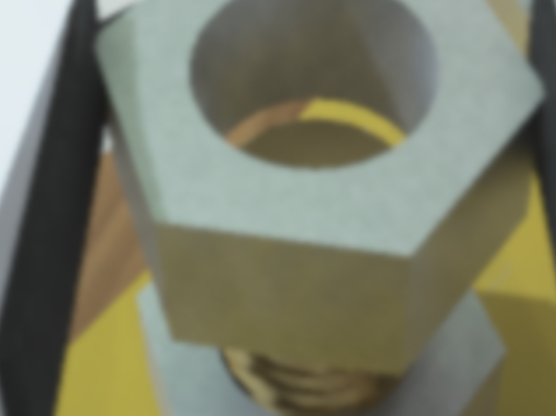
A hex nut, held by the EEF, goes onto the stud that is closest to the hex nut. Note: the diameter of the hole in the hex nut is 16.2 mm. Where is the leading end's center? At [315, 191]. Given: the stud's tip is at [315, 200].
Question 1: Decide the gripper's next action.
It's lined up and straight, so guide it straight on.
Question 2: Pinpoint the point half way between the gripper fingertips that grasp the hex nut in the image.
[314, 46]
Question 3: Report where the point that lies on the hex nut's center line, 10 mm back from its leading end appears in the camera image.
[314, 100]
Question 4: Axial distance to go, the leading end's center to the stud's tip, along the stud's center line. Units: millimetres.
1.1 mm
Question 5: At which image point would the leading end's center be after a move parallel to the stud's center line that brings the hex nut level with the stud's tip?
[315, 200]
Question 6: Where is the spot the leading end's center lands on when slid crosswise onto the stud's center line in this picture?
[315, 191]
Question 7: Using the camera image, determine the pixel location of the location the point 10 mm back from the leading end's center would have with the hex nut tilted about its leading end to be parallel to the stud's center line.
[314, 100]
